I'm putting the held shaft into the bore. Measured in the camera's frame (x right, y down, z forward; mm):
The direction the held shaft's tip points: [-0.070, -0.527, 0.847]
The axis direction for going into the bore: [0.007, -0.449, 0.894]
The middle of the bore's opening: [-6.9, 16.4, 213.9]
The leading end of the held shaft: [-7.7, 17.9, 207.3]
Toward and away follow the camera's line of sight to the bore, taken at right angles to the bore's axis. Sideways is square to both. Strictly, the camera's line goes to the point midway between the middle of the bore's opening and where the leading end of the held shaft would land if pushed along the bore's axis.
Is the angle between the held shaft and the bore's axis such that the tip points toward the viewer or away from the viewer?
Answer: Toward
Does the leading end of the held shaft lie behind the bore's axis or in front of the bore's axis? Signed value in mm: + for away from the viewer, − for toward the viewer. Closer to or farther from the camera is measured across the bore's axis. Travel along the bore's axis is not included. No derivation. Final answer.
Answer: -1.6
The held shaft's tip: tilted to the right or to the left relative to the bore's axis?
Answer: Left
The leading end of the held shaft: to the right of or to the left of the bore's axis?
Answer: Left
